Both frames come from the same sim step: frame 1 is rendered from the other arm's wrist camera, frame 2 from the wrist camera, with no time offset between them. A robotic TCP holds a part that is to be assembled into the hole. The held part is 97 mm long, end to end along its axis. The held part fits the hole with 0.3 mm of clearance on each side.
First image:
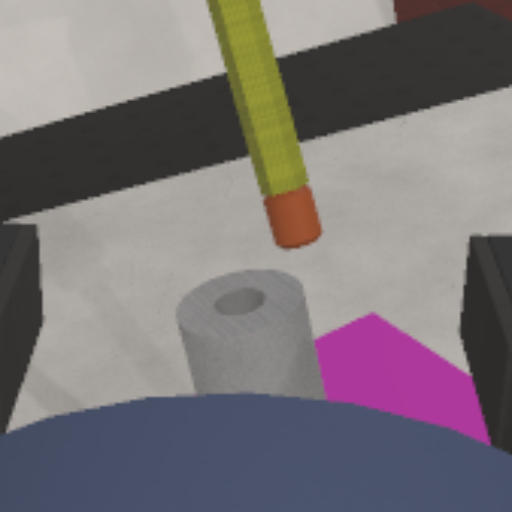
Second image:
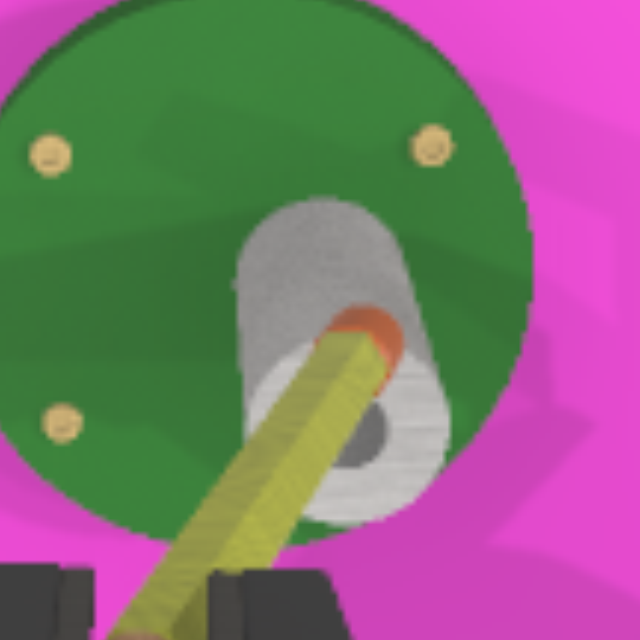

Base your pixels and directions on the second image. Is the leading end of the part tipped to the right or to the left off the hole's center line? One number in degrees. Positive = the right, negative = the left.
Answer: 14

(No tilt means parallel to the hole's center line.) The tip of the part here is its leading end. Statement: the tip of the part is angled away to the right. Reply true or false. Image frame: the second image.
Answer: true

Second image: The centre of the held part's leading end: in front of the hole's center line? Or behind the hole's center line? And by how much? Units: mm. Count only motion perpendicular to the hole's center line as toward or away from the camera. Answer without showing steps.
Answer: 12.1 mm in front

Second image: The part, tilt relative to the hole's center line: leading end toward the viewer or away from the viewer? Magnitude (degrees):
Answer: 6° away
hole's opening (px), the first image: (239, 301)
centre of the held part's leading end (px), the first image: (300, 243)
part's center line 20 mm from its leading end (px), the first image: (268, 129)
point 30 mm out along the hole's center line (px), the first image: (202, 139)
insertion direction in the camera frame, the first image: [0.20, 0.88, 0.44]
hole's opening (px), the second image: (347, 431)
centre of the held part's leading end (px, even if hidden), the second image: (366, 340)
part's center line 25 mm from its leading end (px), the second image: (316, 415)
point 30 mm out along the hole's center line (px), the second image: (368, 545)
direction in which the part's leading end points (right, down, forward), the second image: [0.28, -0.38, 0.88]
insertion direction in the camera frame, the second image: [0.02, -0.43, 0.90]
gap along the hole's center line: 6.4 mm
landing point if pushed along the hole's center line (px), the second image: (361, 320)
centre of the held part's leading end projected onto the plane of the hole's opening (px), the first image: (306, 276)

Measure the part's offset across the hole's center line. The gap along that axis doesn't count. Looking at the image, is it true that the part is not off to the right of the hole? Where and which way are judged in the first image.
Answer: No

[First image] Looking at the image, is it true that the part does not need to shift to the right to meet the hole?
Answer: Yes
